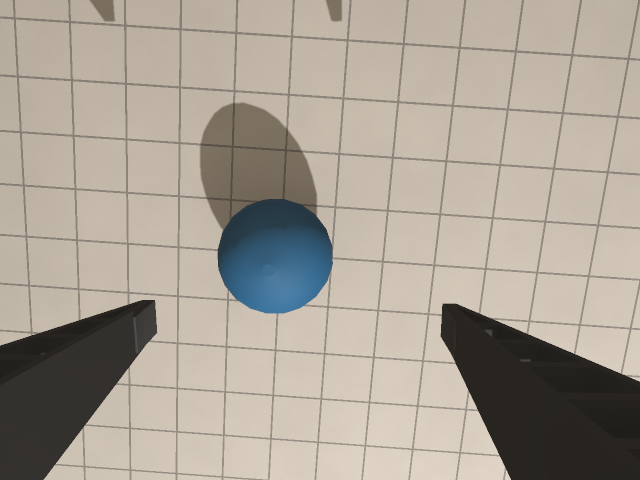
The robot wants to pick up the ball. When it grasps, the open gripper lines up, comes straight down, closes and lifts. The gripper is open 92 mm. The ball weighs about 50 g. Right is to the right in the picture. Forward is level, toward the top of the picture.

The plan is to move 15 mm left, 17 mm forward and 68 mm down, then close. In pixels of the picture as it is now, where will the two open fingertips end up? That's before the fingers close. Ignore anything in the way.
(175, 230) and (375, 231)

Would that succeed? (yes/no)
yes
